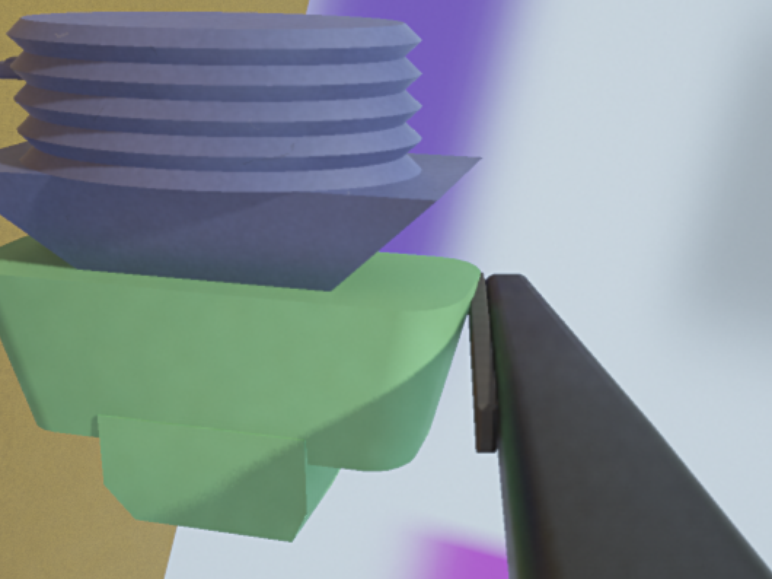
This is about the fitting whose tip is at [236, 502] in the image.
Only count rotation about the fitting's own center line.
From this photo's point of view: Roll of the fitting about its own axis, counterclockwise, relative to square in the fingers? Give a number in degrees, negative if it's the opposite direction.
-14
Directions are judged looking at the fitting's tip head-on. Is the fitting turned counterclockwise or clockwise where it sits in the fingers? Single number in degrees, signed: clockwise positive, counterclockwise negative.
-14
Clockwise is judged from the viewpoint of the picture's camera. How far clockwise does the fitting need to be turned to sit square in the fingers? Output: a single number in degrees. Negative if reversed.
-14
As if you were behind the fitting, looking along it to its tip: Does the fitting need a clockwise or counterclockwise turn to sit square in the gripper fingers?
Counterclockwise
